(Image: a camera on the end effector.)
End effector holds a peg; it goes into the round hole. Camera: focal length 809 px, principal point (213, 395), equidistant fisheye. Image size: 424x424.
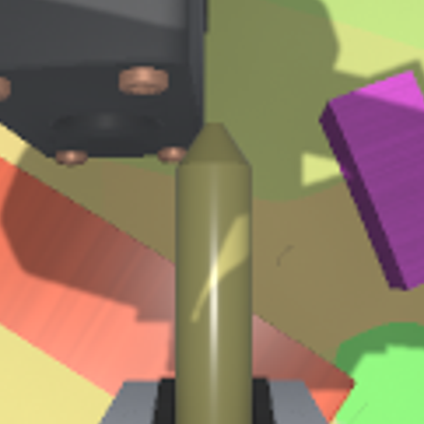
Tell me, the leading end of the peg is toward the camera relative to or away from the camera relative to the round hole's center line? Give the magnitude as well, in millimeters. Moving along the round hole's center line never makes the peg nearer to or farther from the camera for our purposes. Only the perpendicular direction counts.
Unclear from this view: probably between 7 mm toward and 4 mm away. I'd look again from closer, or from another side.
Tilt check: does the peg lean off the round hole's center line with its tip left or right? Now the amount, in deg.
0°
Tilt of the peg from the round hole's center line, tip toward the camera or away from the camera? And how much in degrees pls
Away, 1°
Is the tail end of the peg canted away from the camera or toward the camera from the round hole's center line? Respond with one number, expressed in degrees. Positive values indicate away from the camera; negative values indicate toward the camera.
-1
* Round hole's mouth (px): (106, 125)
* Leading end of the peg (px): (214, 124)
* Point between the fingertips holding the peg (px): (213, 398)
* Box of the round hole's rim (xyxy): [57, 114, 155, 134]
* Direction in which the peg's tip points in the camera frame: [0.00, -0.99, -0.12]
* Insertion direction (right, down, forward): [0.00, -0.99, -0.13]
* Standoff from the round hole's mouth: 0 mm
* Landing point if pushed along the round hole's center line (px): (214, 122)
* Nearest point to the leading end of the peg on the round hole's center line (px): (106, 126)
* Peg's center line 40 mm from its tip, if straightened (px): (214, 391)
